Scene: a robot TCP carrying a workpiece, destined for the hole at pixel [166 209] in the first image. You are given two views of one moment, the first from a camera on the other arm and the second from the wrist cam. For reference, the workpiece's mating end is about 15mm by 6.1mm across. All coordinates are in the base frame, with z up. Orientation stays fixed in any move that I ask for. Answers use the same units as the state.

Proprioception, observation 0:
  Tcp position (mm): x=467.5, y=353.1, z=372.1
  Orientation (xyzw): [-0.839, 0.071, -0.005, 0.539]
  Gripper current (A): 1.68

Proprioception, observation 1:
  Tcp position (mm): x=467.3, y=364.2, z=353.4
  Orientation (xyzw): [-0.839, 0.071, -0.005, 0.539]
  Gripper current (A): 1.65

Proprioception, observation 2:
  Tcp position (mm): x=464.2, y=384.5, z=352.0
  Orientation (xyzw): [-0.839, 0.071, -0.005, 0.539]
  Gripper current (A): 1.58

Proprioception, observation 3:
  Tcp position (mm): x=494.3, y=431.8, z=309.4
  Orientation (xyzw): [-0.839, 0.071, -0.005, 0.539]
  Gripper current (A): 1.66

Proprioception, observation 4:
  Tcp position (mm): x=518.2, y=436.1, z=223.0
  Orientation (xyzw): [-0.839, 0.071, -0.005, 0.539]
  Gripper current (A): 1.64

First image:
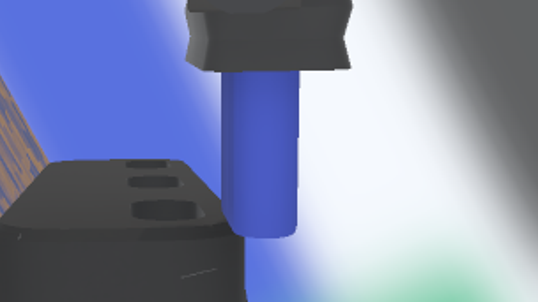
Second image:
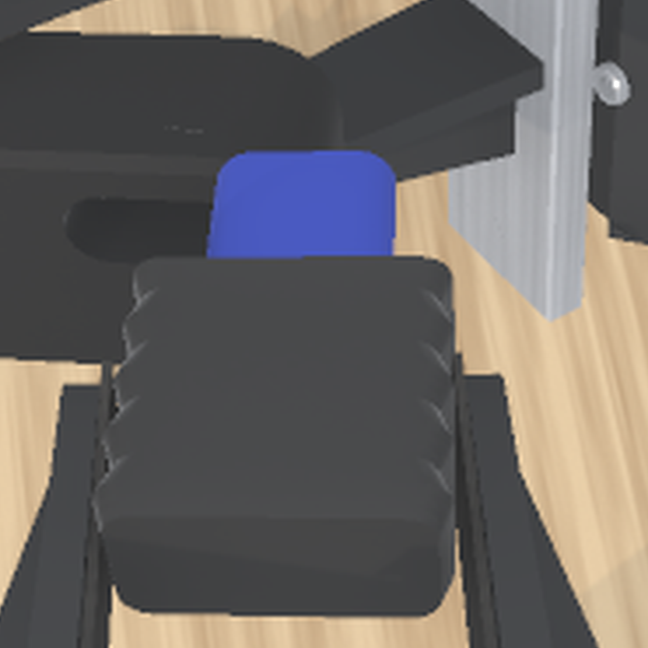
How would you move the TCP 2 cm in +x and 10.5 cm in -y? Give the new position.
x=538.2, y=331.1, z=223.0
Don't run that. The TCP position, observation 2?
x=464.2, y=384.5, z=352.0
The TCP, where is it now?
x=518.2, y=436.1, z=223.0
